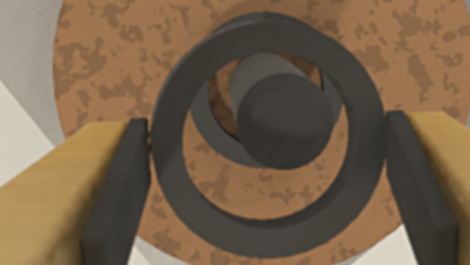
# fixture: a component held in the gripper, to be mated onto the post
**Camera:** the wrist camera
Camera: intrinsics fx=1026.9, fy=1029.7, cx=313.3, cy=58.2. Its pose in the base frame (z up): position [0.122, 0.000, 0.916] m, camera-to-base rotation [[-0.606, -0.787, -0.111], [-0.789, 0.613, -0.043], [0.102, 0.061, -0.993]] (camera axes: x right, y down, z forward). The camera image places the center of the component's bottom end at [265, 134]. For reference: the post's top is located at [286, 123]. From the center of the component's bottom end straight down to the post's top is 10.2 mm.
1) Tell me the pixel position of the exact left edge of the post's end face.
[251, 124]

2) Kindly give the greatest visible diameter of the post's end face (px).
69

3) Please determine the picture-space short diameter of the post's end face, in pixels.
68

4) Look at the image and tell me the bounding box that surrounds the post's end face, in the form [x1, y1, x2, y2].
[251, 89, 320, 158]

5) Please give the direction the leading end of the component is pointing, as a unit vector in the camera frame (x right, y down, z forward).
[-0.19, -0.06, 0.98]

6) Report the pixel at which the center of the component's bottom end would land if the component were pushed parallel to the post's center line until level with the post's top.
[260, 124]

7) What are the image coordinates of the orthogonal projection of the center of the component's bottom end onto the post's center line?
[292, 133]

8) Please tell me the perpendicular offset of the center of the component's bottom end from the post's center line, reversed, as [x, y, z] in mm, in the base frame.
[-2.0, -2.7, 0.0]

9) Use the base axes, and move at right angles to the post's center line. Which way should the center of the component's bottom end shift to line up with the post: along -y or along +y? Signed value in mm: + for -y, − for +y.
2.7

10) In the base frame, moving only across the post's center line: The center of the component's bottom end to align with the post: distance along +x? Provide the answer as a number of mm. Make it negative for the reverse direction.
-2.0

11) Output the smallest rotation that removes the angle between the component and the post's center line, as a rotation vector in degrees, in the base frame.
[-4, 3, 0]
